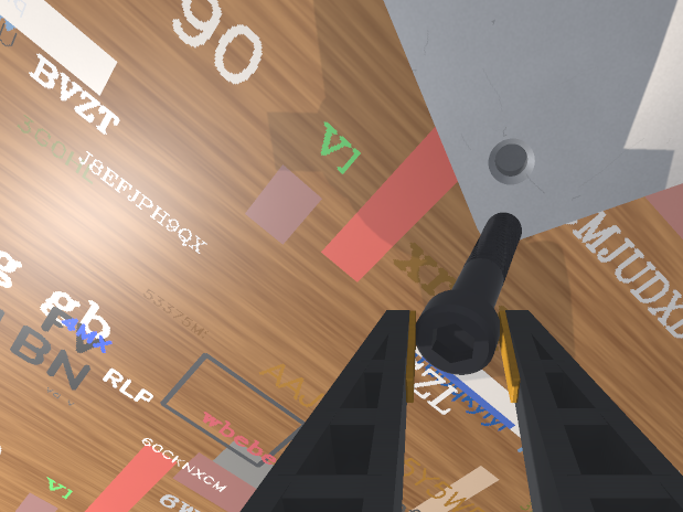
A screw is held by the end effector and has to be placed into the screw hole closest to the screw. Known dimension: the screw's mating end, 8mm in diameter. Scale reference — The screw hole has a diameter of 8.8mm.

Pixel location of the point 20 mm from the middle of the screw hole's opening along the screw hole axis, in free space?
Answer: (512, 186)

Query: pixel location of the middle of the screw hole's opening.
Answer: (511, 162)

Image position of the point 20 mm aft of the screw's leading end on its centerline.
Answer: (486, 269)

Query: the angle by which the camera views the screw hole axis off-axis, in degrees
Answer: 16°

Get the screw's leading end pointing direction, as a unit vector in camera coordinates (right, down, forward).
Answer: [0.28, -0.52, 0.81]

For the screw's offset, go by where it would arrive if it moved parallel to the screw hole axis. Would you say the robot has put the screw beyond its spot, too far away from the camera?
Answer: Yes

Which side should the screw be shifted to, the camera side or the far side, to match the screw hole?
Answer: The camera side, 3.4 mm.

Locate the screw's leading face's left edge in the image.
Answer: (486, 229)

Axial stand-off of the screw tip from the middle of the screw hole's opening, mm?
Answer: 37.9 mm

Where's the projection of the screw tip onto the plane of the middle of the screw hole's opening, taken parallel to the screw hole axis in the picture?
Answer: (503, 175)

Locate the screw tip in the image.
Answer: (504, 229)

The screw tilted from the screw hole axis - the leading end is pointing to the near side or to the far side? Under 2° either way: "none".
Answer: none

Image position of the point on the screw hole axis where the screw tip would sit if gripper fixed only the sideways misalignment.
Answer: (514, 213)
